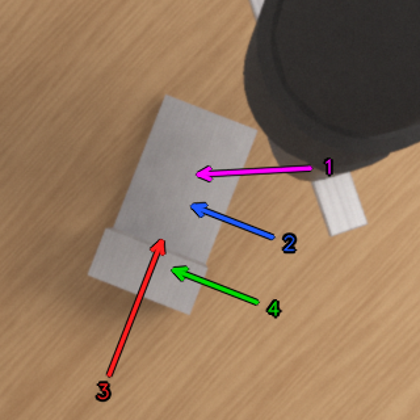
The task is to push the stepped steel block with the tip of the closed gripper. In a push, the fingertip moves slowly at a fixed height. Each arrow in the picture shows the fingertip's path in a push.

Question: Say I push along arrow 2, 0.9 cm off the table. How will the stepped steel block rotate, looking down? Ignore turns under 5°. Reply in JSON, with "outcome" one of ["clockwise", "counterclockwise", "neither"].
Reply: {"outcome": "counterclockwise"}

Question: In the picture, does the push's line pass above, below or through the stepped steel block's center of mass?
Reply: Above it

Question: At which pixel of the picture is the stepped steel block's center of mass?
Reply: [164, 232]

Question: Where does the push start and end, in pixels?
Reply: From [272, 237] to [193, 206]
